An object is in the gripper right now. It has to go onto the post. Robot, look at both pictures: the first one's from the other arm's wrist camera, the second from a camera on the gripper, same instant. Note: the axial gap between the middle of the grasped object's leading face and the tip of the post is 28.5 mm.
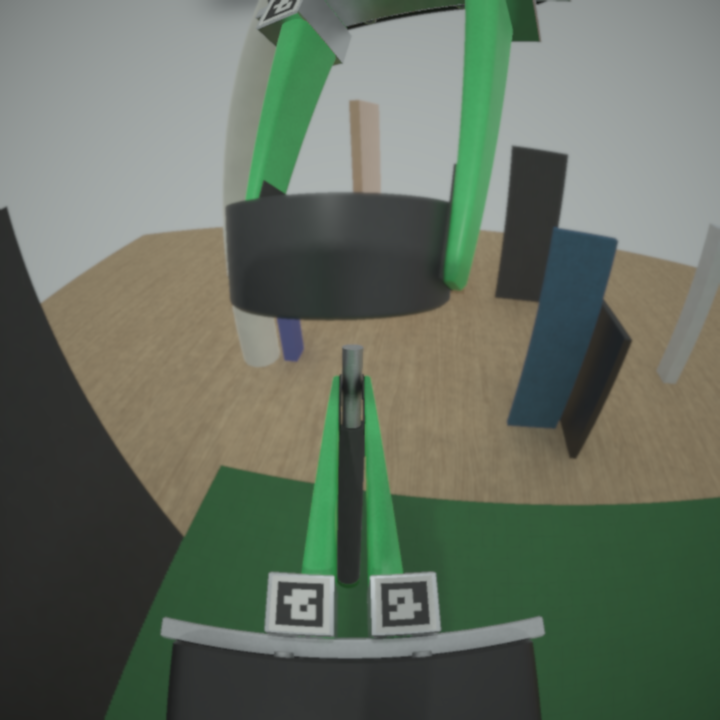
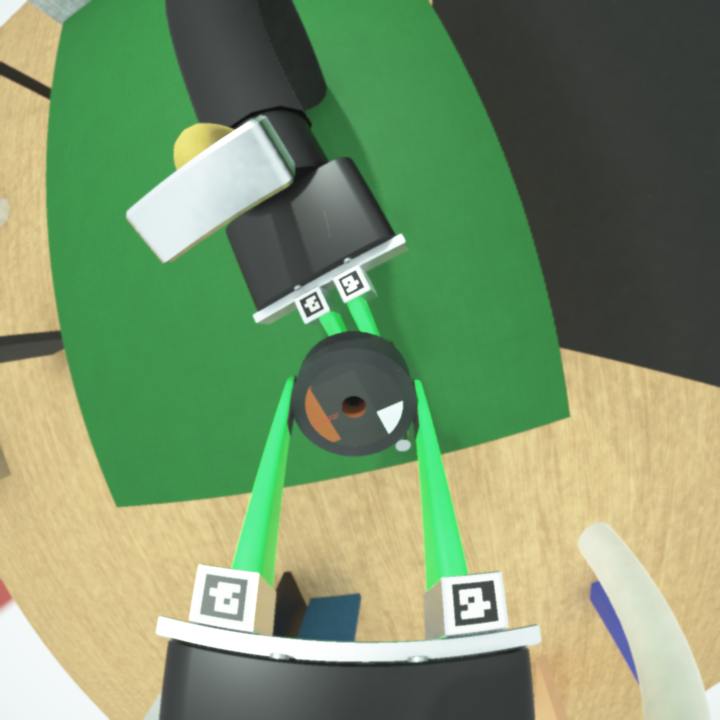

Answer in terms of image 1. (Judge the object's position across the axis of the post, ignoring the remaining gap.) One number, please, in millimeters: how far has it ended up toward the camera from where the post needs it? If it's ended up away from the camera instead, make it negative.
+64 mm
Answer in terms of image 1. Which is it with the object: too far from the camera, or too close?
Too close to the camera, 64 mm.
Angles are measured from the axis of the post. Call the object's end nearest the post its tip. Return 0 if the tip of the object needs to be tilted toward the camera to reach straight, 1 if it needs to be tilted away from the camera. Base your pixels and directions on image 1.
0
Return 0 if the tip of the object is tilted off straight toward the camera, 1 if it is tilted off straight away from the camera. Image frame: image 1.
1
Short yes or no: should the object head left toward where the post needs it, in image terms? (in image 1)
No
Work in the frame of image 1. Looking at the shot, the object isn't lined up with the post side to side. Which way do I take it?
Right
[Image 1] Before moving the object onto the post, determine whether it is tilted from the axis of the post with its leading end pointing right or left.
right
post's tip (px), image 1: (352, 347)
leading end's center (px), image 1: (340, 295)
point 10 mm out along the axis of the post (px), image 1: (353, 322)
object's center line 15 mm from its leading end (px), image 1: (339, 226)
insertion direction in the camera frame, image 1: [-0.03, 0.96, 0.29]
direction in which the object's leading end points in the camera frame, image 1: [0.00, 0.94, 0.34]
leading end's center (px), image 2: (354, 383)
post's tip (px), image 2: (403, 445)
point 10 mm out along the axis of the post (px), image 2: (404, 456)
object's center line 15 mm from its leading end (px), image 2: (353, 400)
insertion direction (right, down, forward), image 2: [0.00, -0.44, 0.90]
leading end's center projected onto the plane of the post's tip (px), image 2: (354, 354)
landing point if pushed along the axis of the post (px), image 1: (338, 416)
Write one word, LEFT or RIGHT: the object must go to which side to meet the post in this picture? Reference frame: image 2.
RIGHT
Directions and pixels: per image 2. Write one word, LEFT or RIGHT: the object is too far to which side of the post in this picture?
LEFT
